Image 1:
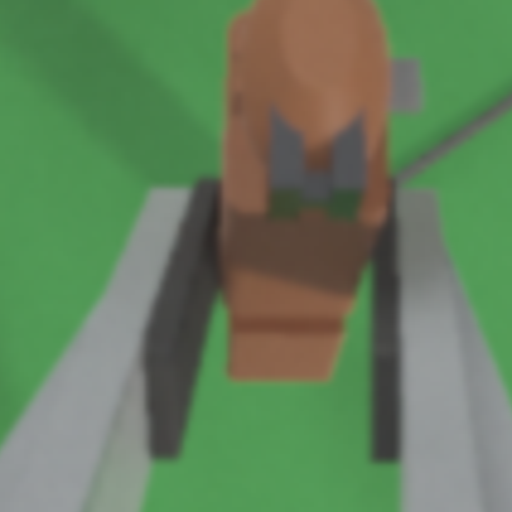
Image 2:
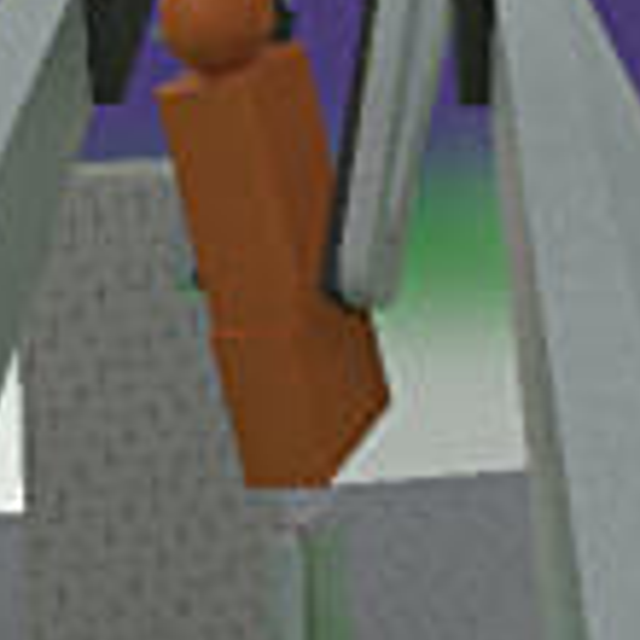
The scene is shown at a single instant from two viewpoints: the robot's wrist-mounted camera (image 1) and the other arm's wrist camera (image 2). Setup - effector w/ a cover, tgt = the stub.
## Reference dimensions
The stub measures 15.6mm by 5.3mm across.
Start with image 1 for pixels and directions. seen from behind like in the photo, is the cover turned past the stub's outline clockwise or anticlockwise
clockwise
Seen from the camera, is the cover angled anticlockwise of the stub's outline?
No
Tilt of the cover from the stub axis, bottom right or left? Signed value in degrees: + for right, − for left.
-3.5
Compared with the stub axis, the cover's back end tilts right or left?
Right
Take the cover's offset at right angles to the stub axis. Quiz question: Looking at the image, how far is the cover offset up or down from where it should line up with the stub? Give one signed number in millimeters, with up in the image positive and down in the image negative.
-7 mm
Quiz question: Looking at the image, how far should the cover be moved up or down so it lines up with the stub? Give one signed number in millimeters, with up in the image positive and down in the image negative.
+7 mm
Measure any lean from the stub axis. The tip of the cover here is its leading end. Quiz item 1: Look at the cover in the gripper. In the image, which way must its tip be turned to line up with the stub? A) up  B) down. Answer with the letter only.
A
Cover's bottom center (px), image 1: [278, 286]
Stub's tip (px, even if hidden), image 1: [273, 228]
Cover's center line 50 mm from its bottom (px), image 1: [308, 103]
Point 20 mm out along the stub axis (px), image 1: [270, 217]
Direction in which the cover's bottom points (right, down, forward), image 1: [-0.05, 0.35, 0.94]
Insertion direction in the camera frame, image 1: [0.01, 0.08, 1.00]
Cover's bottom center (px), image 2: [322, 444]
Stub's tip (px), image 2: [306, 516]
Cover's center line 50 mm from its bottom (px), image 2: [228, 56]
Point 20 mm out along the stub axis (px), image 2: [296, 343]
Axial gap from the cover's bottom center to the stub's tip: 7 mm
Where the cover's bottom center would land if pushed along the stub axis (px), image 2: [325, 502]
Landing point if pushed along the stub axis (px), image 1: [279, 287]
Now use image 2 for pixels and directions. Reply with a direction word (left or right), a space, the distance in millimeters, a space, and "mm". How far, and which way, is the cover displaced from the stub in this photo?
right 2 mm
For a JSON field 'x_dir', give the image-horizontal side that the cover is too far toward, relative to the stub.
right
